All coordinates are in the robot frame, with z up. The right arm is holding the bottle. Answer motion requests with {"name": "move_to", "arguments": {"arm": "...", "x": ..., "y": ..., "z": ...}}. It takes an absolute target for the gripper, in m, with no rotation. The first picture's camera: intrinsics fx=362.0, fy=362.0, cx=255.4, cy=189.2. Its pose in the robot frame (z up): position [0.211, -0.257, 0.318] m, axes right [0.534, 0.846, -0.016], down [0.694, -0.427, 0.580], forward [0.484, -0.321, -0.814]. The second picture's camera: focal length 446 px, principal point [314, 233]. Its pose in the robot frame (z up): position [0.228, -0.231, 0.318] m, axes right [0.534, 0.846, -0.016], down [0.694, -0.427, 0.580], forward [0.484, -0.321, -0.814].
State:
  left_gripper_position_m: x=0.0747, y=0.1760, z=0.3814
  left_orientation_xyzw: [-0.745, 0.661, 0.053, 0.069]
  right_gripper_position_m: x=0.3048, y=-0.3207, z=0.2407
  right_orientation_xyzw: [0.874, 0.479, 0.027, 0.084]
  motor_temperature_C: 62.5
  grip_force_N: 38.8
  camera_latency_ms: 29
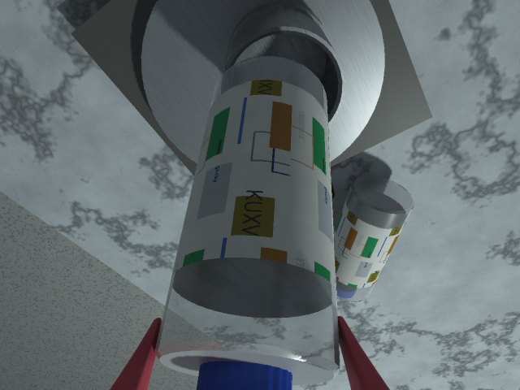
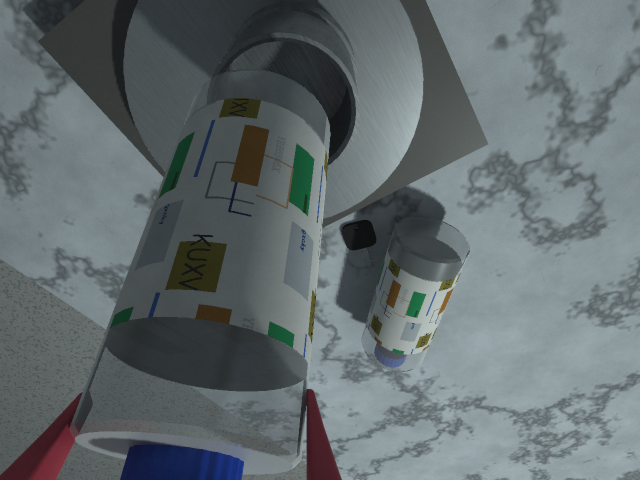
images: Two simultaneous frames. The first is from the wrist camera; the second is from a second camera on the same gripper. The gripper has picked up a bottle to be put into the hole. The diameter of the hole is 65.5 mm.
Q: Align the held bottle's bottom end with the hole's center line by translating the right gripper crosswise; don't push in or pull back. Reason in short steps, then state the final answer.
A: Now at x=0.3048, y=-0.3207, z=0.2407
Move by x=0.0058, y=0.0061, z=0.0000
x: 0.3048 + 0.0058 = 0.3106
y: -0.3207 + 0.0061 = -0.3146
z: 0.2407 + 0.0000 = 0.2407
Answer: {"name": "move_to", "arguments": {"arm": "right", "x": 0.3106, "y": -0.3146, "z": 0.2407}}
